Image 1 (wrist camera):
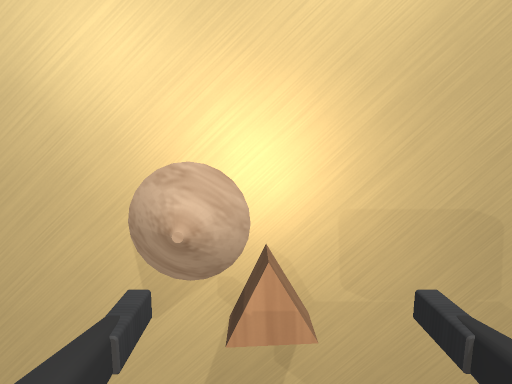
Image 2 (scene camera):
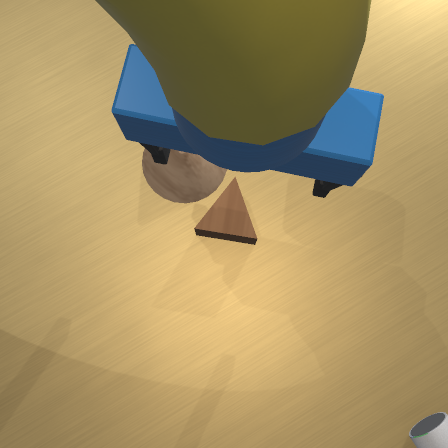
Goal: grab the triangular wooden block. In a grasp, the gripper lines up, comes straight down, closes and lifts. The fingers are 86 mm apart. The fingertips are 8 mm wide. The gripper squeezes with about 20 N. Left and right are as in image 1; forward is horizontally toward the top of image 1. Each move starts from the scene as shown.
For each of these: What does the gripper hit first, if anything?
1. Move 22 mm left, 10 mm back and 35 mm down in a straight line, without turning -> Nothing
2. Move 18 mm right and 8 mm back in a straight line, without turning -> Nothing
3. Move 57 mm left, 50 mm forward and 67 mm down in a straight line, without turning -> The table
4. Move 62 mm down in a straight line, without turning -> The cone
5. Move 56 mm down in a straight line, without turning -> The cone
